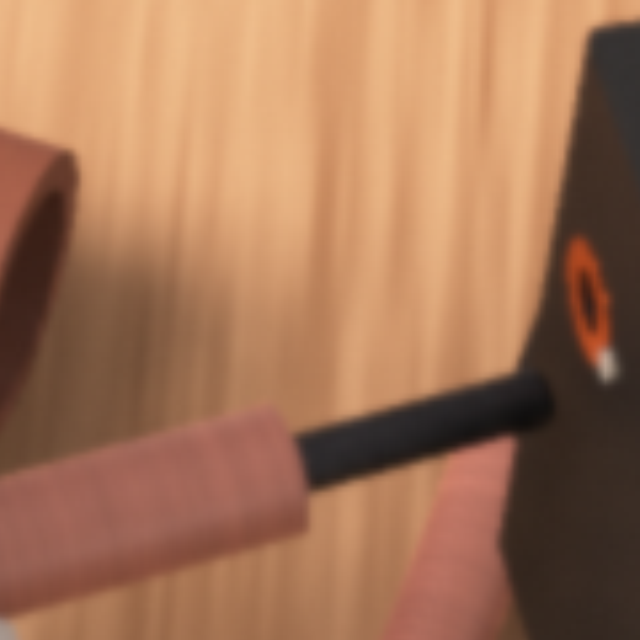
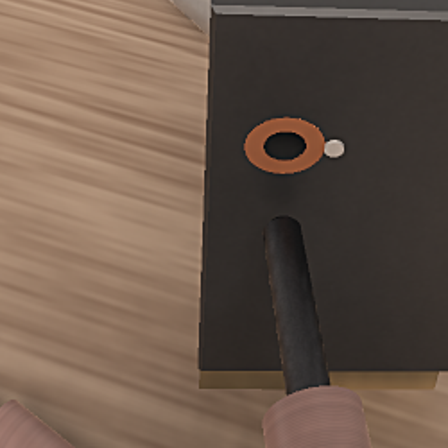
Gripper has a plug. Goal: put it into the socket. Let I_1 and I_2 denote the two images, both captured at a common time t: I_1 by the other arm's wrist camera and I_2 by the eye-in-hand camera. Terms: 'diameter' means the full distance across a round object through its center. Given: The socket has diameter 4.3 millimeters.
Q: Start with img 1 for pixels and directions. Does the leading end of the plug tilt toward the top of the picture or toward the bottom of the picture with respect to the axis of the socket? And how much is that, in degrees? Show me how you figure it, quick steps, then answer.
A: Leading end at (545, 394)
30 mm back along its center line: (108, 518)
If it were straight, that would be at (92, 469)
The difference has a component of 50.5 px toward the bottom of the picture
At about 15.82 px/mm, that's 50.5 / 15.82 = 3.2 mm
Its back end leans asin(3.2 / 30) = 6° that way, so its leading end points toward the top of the picture
=> 6 degrees up
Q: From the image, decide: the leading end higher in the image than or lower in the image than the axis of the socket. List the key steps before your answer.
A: Leading end at (545, 394), socket at (588, 300)
Gap along the axis ≈ 1.8 mm
Pushed straight in, it lands at (572, 390)
Its miss has a component of 85.6 px toward the bottom of the picture
Scale that way ≈ 15.73 px/mm
Offset = 85.6 / 15.73 = 5.4 mm
=> lower
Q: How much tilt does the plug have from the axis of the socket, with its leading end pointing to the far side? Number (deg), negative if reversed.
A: 4
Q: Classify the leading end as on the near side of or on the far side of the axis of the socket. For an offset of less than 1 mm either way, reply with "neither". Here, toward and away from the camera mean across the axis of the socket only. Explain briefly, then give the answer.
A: Img 1: leading end at (545, 394), socket at (588, 300)
Img 2: leading end at (280, 224), socket at (284, 145)
Let g be the gap along the axis, d the offset away from img 1's camera, and s the offset downward in img 1
s ≈ 5.4 mm
In img 1 it looks 3.7 mm out along the axis: 0.97 g + 0.25 d = 3.7
In img 2 it looks -0.7 mm across the axis (right is positive): -0.62 d + 0.78 s = -0.7
Solving: g = 1.8 mm, d = 7.9 mm
=> far side
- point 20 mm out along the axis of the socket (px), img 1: (280, 351)
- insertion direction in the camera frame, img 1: [0.98, -0.15, 0.13]
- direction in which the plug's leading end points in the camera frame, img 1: [0.95, -0.24, 0.20]
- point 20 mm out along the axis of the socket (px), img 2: (293, 353)
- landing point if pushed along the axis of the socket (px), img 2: (280, 209)
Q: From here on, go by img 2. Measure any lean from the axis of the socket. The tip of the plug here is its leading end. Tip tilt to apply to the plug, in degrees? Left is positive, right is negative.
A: -7°
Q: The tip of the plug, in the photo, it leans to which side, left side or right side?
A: left
